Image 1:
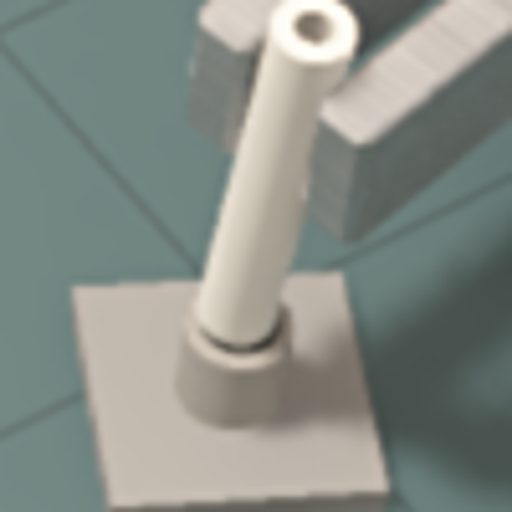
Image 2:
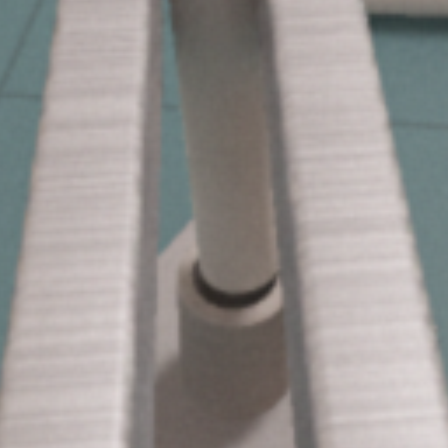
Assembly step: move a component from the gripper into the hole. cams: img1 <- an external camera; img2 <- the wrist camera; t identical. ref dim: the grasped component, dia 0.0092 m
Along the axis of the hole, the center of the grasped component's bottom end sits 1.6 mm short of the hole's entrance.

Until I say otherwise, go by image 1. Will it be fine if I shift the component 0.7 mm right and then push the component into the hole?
Not yet. Tilt the component's back end 3° left and 2° farther from the camera, pivoting on its bottom. Then make that move, and slide it straight in.

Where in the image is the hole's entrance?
(240, 323)

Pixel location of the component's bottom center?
(235, 313)

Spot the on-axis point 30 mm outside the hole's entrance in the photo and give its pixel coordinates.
(270, 160)

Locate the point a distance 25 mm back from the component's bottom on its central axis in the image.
(270, 187)

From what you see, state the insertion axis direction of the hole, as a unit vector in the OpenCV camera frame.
[-0.02, 0.60, 0.80]

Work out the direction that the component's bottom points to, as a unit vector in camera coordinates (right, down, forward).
[-0.06, 0.56, 0.83]

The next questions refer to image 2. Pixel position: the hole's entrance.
(235, 271)

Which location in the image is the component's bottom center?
(240, 256)

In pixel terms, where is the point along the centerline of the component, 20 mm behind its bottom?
(223, 100)

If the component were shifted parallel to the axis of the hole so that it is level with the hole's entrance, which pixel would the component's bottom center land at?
(240, 268)

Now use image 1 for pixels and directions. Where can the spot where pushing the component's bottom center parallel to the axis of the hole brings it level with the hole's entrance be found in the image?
(234, 321)
